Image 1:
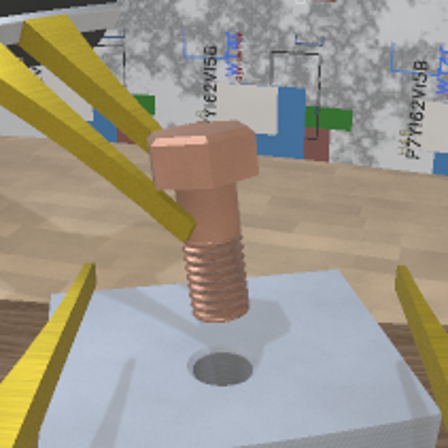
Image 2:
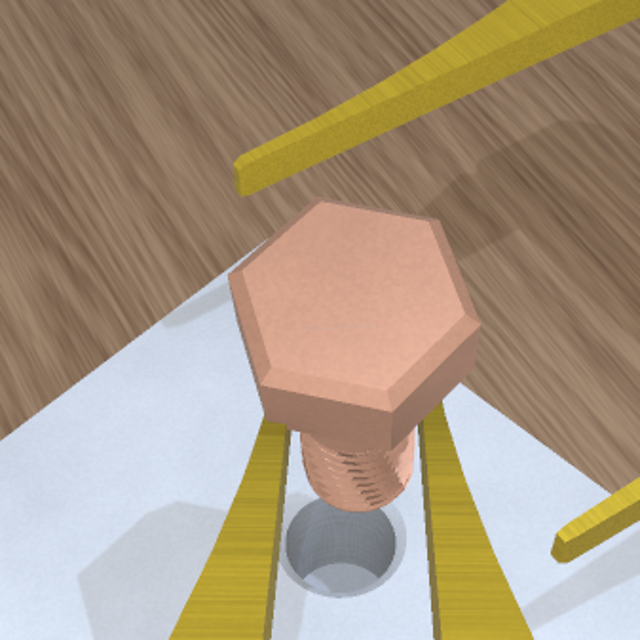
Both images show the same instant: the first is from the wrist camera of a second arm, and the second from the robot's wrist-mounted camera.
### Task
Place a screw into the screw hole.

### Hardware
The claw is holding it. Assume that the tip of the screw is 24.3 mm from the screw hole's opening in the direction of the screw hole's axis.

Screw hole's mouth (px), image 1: [222, 364]
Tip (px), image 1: [221, 311]
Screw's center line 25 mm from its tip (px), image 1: [212, 239]
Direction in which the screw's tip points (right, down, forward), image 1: [0.10, 0.94, 0.33]
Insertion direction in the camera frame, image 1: [-0.02, 0.90, 0.43]
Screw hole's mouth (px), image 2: [340, 537]
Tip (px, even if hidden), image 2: [358, 462]
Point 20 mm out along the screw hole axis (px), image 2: [340, 484]
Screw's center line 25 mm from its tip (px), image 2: [356, 403]
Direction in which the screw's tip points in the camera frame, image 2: [0.00, 0.47, 0.88]
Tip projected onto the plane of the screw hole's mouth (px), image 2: [357, 528]
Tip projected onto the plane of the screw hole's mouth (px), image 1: [221, 370]
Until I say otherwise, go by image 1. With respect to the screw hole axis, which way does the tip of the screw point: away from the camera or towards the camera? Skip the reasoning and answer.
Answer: Towards
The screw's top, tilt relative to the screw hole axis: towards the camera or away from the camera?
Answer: Away
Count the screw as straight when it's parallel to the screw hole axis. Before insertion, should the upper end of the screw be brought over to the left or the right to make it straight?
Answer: right
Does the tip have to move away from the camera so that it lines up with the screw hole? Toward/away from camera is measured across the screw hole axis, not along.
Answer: Yes
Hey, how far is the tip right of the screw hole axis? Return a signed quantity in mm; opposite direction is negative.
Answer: -0.4
